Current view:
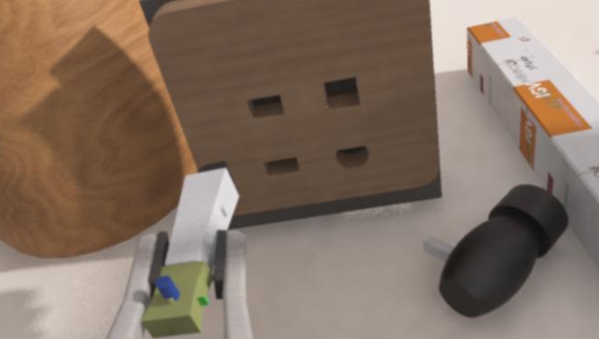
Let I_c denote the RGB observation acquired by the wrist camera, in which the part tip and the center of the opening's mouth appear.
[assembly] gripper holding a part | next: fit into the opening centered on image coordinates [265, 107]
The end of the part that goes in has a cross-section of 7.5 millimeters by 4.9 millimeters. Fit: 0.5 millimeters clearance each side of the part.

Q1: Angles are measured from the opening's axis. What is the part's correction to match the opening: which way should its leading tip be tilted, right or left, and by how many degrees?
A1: Left, 5 degrees
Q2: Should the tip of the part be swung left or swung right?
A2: It should be swung left.
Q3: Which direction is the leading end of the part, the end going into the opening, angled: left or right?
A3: right
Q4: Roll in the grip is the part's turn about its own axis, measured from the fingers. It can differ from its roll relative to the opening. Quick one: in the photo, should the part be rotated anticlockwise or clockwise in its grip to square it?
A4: It should be rotated clockwise in its grip.
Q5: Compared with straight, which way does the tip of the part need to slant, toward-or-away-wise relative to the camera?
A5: Away from the camera
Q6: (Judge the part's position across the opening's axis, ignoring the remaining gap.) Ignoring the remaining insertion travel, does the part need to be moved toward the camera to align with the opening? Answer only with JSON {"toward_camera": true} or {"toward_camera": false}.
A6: {"toward_camera": true}
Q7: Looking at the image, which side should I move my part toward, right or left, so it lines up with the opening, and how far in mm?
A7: Right, 10 mm
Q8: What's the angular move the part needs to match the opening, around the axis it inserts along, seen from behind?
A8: 6 degrees clockwise
